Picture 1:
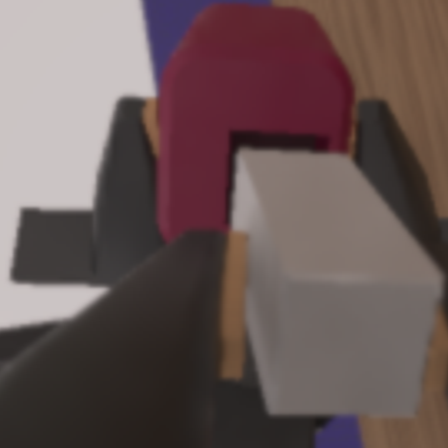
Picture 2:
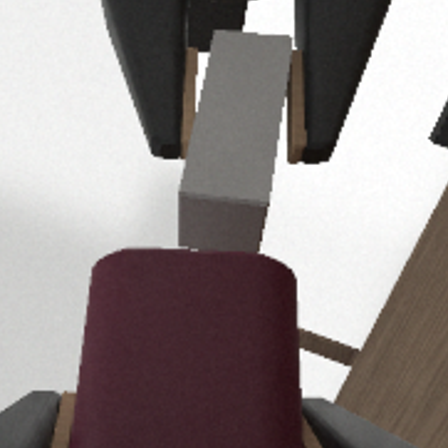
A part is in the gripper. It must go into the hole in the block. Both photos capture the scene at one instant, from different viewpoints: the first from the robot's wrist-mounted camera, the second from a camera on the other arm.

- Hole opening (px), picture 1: (276, 180)
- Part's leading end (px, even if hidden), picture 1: (286, 202)
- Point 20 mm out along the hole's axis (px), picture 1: (279, 225)
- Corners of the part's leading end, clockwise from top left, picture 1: (241, 151), (341, 157), (328, 250), (233, 246)
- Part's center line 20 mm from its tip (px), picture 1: (314, 261)
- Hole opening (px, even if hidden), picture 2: (213, 299)
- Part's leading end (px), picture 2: (220, 228)
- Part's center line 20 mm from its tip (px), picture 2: (235, 142)
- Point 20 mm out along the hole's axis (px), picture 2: (215, 200)
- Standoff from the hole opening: 15.5 mm
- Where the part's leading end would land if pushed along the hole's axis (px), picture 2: (218, 305)
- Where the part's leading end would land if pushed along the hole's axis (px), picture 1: (283, 170)

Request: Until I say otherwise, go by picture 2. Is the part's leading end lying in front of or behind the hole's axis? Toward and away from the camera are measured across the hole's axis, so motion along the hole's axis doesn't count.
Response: Behind

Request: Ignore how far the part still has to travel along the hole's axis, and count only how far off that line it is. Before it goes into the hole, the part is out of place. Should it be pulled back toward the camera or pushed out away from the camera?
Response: Pulled back

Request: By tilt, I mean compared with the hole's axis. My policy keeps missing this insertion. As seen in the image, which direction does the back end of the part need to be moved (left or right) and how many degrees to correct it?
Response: Left, 7.4 degrees

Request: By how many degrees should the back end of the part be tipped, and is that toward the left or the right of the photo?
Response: 7.4°, toward the left.

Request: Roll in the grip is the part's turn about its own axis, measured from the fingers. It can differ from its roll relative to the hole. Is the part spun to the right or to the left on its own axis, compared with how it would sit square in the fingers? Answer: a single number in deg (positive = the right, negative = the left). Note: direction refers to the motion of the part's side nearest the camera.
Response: -1.9
